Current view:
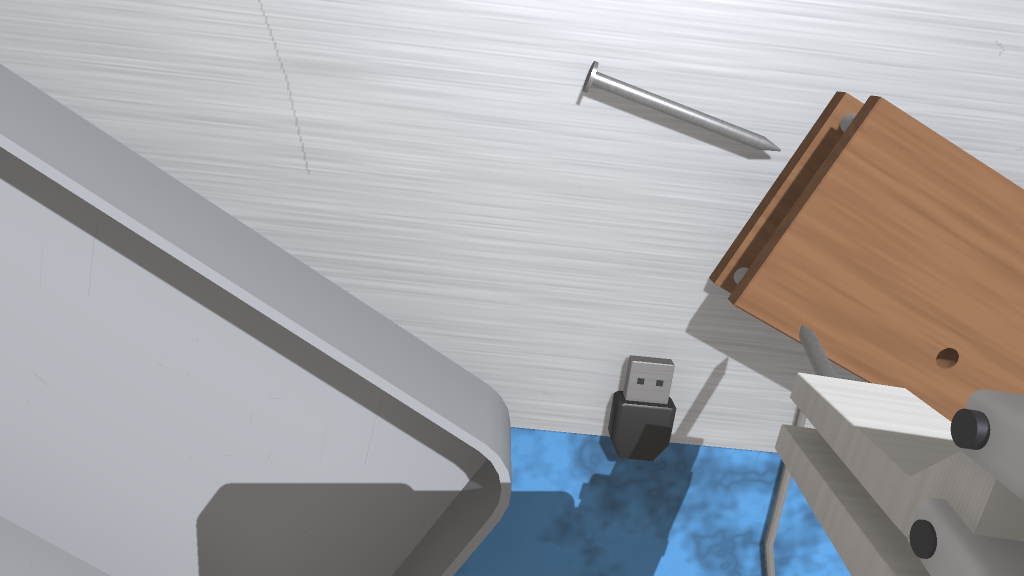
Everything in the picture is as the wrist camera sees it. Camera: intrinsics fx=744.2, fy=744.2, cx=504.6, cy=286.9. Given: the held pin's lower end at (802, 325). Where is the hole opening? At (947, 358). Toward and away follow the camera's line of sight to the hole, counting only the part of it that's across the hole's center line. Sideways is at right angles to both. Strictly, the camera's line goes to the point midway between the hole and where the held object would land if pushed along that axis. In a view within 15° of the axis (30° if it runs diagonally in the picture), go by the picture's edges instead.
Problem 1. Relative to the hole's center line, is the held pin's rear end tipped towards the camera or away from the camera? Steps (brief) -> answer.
Tip at (802, 325)
20 mm back along its center line: (822, 367)
If it were straight, that would be at (838, 359)
The difference has a component of 5.6 px towards the camera
At about 4.33 px/mm, that's 5.6 / 4.33 = 1.3 mm
Its rear end leans asin(1.3 / 20) = 4° that way, so its tip points away from the camera
=> Towards
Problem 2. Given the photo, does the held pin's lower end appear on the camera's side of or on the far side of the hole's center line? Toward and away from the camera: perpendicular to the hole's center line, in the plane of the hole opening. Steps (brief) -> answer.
Tip at (802, 325), hole at (947, 358)
Gap along the axis ≈ 7.0 mm
Pushed straight in, it lands at (791, 315)
Its miss has a component of 142.9 px towards the camera
Scale that way ≈ 3.67 px/mm
Offset = 142.9 / 3.67 = 38.9 mm
=> Camera's side
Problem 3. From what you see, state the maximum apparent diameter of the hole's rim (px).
24 px
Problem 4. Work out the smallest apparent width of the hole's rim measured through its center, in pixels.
19 px
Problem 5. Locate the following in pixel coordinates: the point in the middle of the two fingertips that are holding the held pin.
(839, 419)
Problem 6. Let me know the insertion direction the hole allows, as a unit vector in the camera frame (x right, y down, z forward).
[0.00, -0.30, 0.95]
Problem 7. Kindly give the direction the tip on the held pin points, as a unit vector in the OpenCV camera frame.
[0.15, -0.39, 0.91]
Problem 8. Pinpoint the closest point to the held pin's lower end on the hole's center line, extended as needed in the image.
(964, 369)
